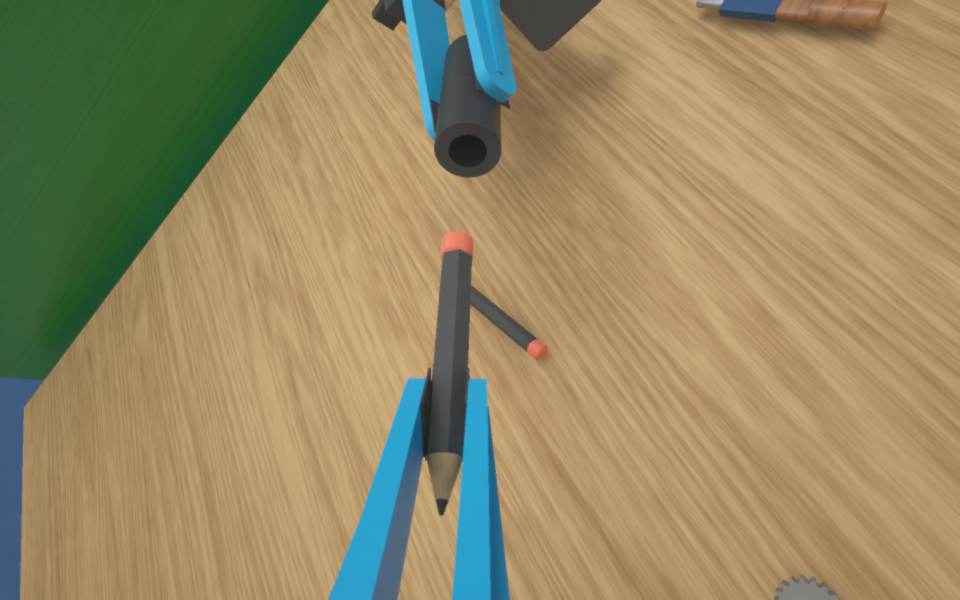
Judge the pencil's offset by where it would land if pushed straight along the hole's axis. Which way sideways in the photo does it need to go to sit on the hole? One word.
right
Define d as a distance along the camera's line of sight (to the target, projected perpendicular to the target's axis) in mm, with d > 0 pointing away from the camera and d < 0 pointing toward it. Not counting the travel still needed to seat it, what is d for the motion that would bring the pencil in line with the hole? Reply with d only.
-14.3
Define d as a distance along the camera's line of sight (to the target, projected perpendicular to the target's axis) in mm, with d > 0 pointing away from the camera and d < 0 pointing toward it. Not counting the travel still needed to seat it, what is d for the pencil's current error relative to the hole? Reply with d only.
14.3
